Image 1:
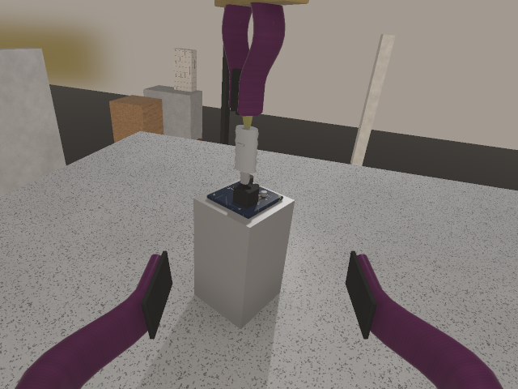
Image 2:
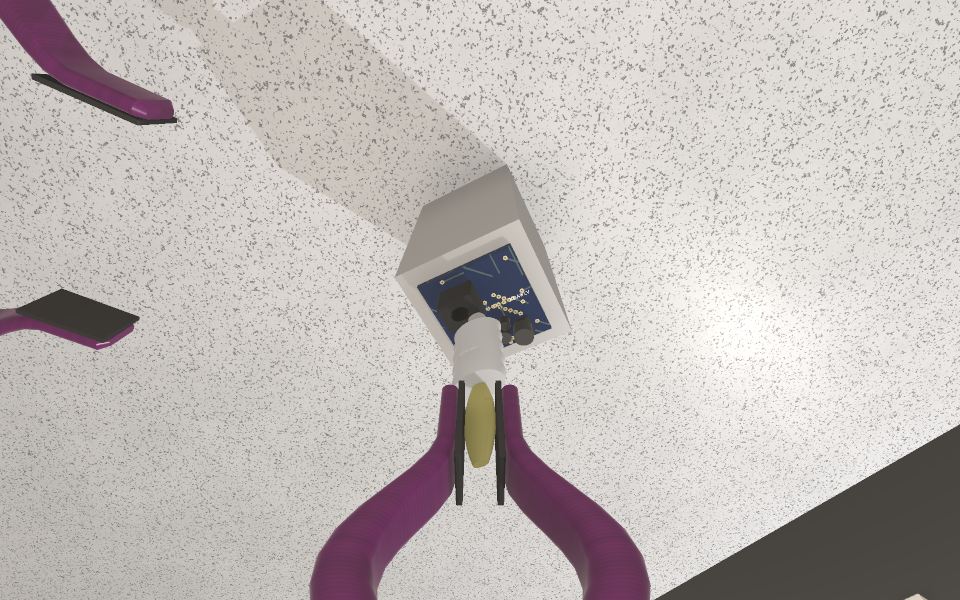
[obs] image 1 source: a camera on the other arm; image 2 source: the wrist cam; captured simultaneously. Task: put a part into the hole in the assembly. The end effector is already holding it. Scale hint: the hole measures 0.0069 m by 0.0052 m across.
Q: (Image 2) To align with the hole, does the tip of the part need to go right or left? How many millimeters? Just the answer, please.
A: Left, 6 mm

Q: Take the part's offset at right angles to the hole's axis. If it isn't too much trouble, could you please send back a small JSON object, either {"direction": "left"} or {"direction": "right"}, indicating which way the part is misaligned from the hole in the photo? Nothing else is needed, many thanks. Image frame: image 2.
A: {"direction": "right"}
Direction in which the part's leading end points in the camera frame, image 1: [-0.06, 0.89, 0.45]
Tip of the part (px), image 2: [477, 317]

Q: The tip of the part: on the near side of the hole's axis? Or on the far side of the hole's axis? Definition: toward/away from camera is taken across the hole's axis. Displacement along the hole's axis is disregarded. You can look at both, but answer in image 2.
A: Far side

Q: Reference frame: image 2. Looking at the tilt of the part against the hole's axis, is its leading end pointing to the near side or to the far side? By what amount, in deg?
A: Far side, 1.3°
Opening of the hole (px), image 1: [246, 187]

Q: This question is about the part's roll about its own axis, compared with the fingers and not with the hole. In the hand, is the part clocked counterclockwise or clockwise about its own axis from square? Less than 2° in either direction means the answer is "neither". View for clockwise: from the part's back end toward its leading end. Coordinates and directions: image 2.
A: Counterclockwise
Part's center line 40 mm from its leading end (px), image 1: [247, 124]
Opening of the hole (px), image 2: [460, 314]
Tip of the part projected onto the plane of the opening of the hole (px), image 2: [477, 317]
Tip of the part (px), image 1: [244, 183]
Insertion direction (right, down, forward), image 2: [0.01, -0.48, 0.88]
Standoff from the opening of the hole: 0 mm

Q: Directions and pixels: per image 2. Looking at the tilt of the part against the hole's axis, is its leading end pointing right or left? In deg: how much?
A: Left, 1.4°

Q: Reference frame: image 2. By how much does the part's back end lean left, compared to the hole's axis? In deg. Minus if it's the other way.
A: -1.4
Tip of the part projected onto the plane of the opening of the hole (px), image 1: [244, 183]
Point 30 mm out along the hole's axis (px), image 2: [455, 366]
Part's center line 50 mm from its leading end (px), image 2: [479, 415]
